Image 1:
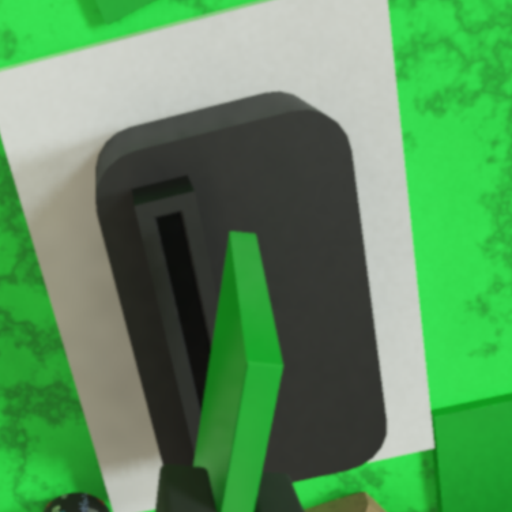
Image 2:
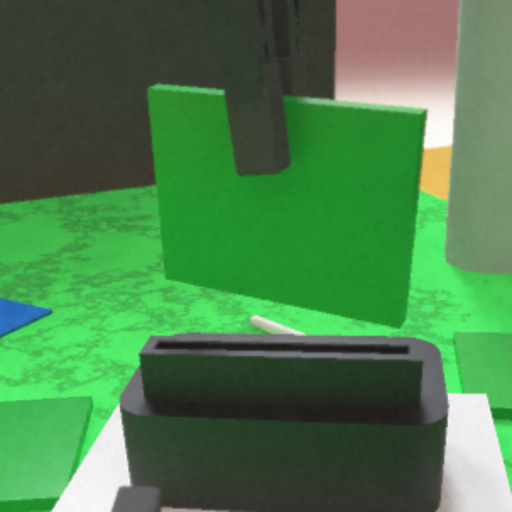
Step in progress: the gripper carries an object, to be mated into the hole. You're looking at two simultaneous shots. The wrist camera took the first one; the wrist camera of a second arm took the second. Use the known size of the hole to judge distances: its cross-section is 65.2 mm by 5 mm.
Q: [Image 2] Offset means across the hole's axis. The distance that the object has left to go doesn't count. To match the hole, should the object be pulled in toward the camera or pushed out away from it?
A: Pulled in
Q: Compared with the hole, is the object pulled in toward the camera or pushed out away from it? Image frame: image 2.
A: Pushed out
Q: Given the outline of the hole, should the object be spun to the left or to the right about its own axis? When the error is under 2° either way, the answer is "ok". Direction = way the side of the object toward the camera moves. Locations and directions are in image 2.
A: right
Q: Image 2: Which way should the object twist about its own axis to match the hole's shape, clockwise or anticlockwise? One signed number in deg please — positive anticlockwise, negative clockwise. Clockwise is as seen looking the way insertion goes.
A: 19
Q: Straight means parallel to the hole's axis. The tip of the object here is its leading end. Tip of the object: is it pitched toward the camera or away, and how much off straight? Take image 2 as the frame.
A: Away, 6°
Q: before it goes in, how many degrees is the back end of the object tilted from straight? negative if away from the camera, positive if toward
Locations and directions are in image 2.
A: +6°
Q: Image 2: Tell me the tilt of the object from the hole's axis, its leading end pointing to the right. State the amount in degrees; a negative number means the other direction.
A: -1
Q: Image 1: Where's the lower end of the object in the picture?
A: (217, 389)
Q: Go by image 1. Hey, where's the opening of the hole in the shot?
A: (201, 364)
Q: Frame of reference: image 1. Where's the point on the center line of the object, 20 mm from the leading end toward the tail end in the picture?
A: (220, 448)
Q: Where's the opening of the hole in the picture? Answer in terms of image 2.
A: (279, 346)
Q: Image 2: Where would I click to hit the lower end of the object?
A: (278, 298)
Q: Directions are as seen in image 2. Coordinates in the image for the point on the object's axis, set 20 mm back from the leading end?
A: (278, 223)
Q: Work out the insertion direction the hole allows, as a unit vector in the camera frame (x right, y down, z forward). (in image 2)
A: [0.05, 0.88, 0.47]
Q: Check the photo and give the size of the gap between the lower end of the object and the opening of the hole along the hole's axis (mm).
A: 12.6 mm
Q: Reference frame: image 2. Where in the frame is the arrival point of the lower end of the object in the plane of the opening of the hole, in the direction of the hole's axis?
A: (279, 344)
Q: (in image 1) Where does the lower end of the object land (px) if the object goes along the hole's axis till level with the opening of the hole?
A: (209, 362)
